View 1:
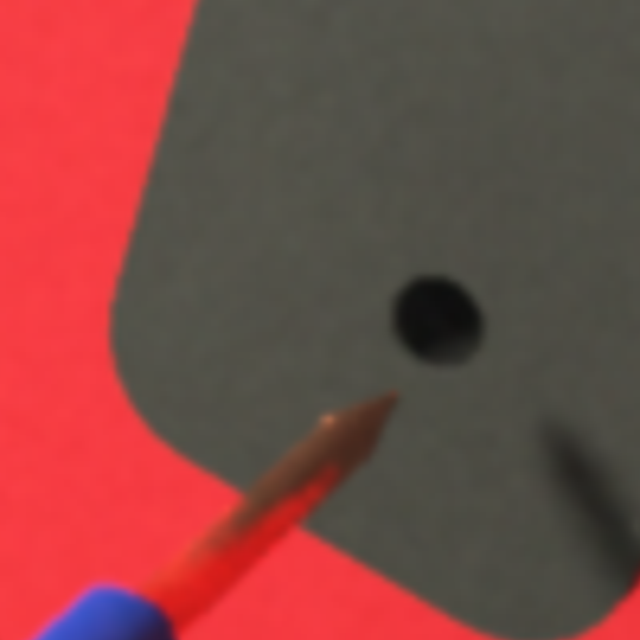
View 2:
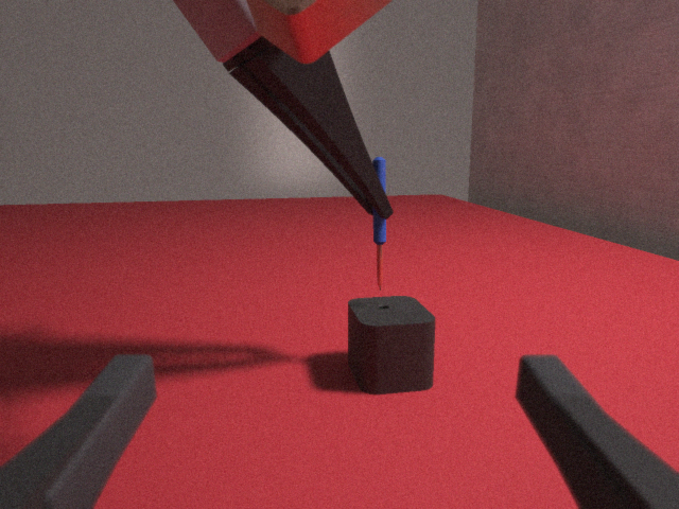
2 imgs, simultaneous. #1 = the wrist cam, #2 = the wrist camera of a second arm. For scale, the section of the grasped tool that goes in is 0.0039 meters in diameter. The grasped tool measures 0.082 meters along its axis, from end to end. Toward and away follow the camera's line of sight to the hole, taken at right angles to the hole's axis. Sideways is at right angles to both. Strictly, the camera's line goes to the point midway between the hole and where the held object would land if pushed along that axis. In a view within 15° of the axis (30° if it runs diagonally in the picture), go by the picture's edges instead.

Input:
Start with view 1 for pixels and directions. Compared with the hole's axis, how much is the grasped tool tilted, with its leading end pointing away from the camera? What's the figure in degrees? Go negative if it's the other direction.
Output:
-8
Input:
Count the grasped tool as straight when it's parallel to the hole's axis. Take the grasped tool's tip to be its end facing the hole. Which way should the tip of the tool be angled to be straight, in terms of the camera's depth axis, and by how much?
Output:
Away from the camera, 8°
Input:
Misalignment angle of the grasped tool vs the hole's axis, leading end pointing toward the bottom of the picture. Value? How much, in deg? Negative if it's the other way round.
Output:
-3
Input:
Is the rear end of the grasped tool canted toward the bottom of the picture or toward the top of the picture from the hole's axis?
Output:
Down
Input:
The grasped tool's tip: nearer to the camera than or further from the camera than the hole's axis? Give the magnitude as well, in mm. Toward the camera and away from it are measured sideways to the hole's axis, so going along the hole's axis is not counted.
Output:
2 mm nearer
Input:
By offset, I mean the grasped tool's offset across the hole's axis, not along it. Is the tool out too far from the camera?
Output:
No
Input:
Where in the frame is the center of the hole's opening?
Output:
(437, 325)
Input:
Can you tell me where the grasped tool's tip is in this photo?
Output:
(395, 394)
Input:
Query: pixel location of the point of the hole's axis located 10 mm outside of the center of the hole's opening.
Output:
(369, 378)
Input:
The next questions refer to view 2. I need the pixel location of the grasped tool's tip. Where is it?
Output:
(380, 290)
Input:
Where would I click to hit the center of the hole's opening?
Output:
(383, 306)
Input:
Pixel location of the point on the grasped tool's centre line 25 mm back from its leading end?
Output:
(379, 250)
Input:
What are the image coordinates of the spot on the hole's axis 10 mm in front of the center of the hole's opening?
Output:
(383, 291)
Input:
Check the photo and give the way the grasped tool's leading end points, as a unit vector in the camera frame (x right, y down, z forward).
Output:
[0.01, 1.00, 0.07]
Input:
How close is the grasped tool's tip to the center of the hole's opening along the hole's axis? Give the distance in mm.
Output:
11 mm
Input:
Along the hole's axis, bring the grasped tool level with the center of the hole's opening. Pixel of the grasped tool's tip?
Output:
(379, 307)
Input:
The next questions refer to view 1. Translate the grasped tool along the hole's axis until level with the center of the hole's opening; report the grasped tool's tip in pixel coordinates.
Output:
(470, 334)
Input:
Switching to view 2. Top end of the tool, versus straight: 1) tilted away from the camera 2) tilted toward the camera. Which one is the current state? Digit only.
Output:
1
